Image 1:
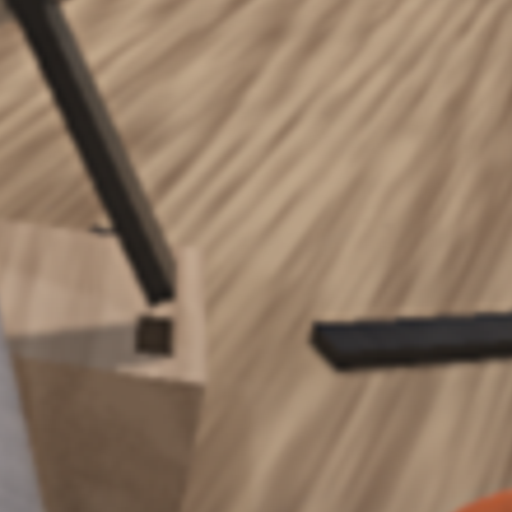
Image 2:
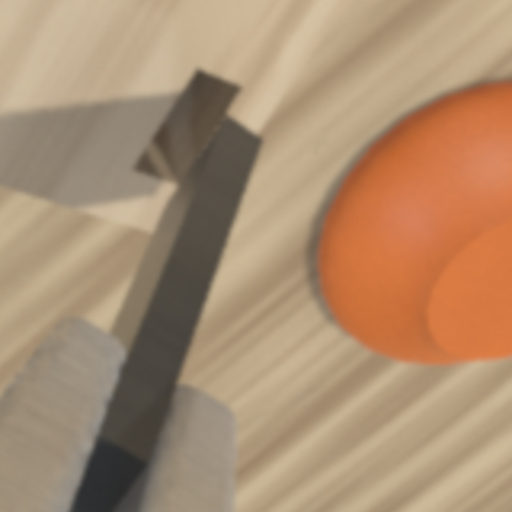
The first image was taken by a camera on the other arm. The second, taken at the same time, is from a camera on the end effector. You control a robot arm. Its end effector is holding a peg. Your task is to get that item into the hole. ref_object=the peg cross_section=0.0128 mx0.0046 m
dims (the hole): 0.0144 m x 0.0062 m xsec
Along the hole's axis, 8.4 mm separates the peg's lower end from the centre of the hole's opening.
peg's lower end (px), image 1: [163, 286]
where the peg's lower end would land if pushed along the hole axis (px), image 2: [190, 123]
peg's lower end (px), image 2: [214, 171]
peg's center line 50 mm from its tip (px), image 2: [116, 416]
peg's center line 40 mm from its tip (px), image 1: [62, 64]
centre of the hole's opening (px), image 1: [155, 335]
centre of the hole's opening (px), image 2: [187, 128]

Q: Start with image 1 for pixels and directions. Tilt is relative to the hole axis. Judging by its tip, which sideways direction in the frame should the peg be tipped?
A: Left

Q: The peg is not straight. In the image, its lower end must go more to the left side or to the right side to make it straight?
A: left
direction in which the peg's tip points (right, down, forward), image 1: [0.41, 0.88, 0.22]
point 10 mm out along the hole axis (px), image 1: [165, 278]
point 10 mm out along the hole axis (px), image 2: [216, 185]
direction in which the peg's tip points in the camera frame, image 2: [0.00, -0.61, 0.79]
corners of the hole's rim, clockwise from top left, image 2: [196, 68], [243, 86], [178, 185], [131, 169]
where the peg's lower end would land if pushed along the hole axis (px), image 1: [155, 333]
